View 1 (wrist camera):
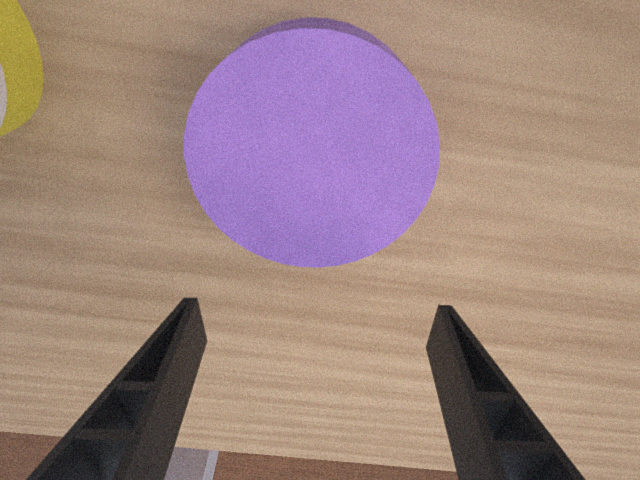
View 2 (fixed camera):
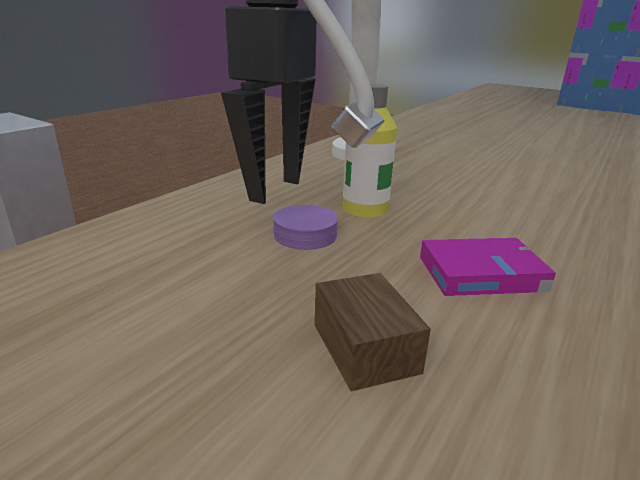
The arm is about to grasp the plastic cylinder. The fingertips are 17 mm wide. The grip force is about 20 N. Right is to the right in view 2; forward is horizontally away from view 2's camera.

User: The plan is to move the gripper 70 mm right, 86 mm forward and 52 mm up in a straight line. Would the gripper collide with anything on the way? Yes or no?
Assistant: No
